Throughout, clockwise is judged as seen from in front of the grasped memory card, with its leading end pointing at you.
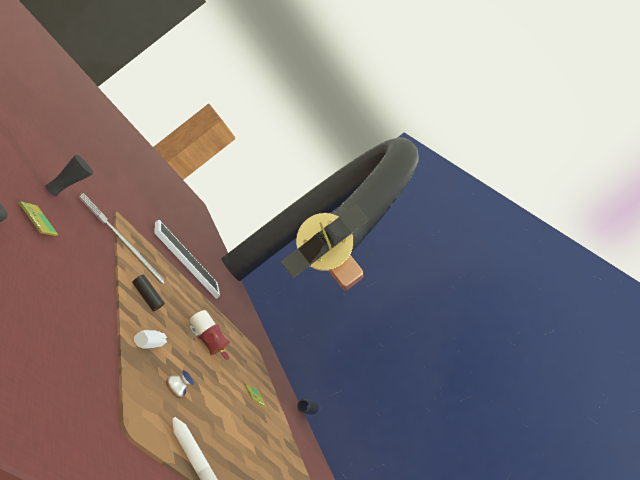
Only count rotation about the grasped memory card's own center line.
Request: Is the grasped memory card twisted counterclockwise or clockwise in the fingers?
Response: Clockwise
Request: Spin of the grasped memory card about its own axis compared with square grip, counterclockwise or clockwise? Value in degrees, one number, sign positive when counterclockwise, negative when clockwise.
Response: -16
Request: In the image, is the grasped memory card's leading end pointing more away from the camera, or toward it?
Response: Toward
